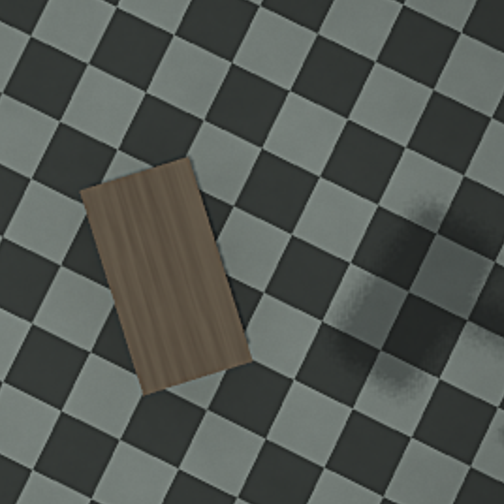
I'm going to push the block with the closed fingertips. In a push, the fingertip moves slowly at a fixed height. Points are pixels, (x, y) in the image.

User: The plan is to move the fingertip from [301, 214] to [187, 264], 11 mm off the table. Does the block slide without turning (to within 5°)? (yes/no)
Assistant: yes
